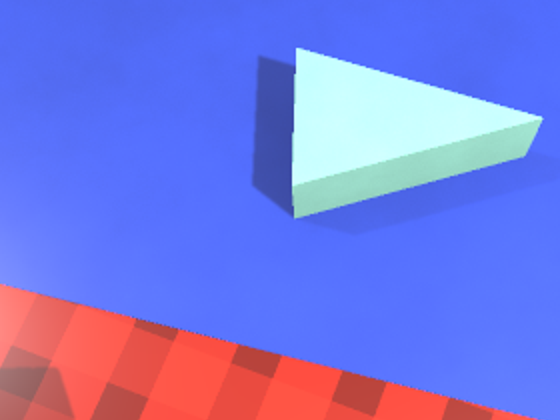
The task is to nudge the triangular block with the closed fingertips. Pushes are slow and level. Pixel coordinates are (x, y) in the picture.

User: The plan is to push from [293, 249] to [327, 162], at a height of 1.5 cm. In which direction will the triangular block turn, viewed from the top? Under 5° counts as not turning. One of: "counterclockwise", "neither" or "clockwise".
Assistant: clockwise
